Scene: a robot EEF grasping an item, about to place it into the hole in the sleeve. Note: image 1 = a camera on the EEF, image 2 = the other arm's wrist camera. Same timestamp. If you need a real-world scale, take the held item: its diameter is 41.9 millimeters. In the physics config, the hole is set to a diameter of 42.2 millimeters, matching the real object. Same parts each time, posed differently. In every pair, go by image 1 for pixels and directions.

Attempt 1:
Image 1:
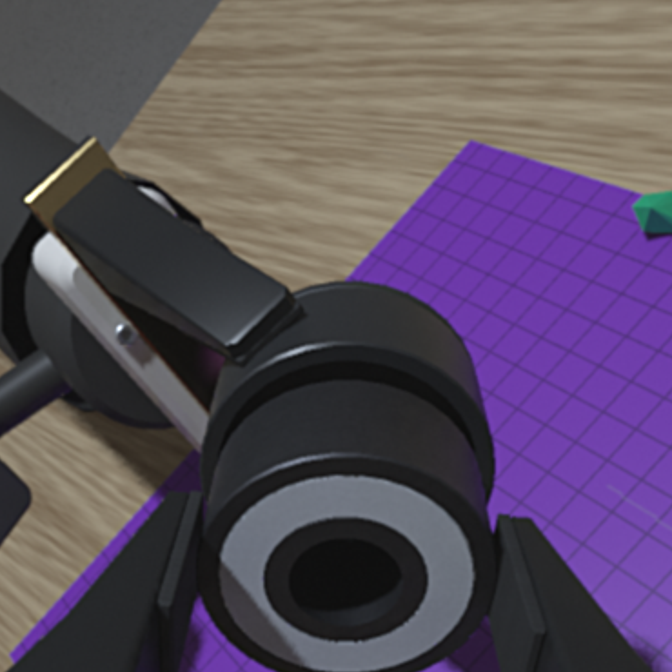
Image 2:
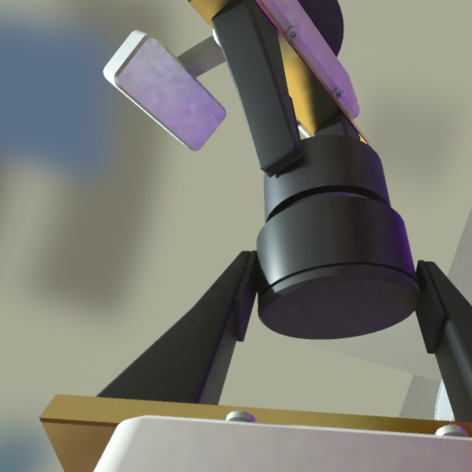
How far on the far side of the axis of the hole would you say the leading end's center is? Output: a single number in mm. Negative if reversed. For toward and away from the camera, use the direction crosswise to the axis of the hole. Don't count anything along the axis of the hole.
0.0
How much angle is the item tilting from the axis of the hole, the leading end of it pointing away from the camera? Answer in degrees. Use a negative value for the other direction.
0
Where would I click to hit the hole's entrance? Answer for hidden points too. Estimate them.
[346, 480]
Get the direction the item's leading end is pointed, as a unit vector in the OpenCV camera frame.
[0.05, -0.62, 0.78]

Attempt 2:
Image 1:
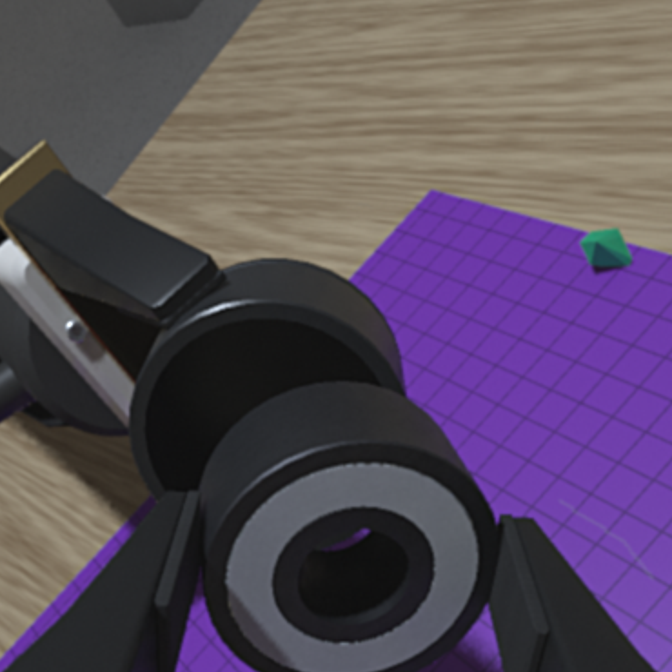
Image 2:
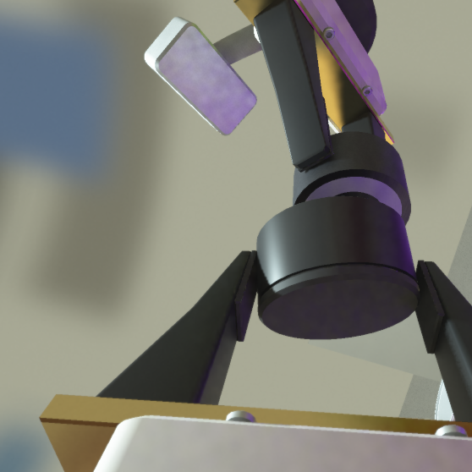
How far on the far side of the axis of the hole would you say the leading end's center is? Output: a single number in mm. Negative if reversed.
3.4
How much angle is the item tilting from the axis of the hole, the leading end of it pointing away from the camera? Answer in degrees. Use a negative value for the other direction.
1
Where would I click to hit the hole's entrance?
[269, 441]
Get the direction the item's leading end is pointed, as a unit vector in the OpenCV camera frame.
[-0.13, -0.54, 0.83]
